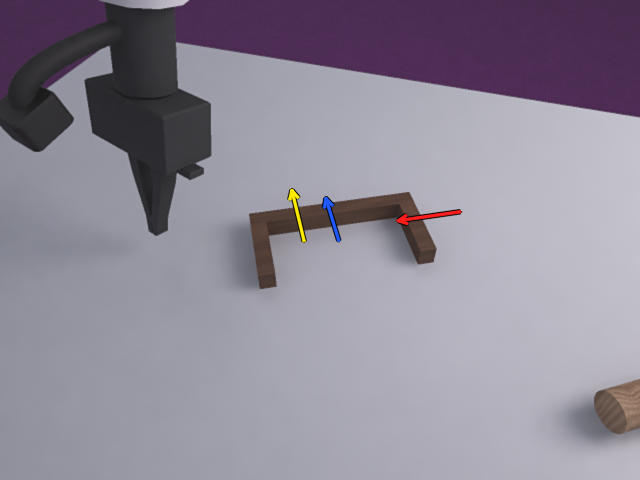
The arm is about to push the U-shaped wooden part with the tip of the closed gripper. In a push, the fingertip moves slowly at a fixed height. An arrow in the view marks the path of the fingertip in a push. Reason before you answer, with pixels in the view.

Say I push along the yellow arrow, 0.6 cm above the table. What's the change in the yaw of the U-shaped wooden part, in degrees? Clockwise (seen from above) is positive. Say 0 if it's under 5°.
Center of mass: (336, 226)
Path: (304, 240) to (291, 190)
Looking along the push, its line passes 3.1 cm left of the center of mass.
Pushing on the left turns it clockwise.
Answer: 32
